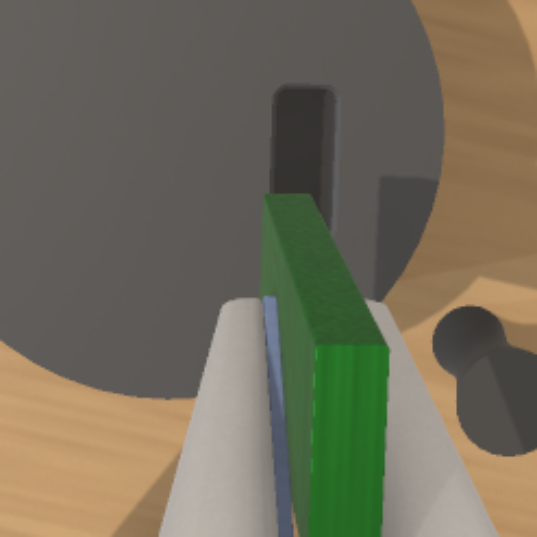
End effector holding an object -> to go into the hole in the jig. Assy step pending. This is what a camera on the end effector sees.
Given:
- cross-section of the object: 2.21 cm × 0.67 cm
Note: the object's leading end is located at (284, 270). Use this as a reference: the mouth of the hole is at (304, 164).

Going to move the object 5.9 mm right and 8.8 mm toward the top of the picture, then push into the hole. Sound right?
Yes. It's already straight, so go ahead.
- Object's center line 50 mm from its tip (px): (333, 419)
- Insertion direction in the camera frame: [-0.04, -0.09, 1.00]
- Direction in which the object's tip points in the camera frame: [-0.06, -0.09, 0.99]
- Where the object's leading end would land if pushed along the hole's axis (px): (268, 217)
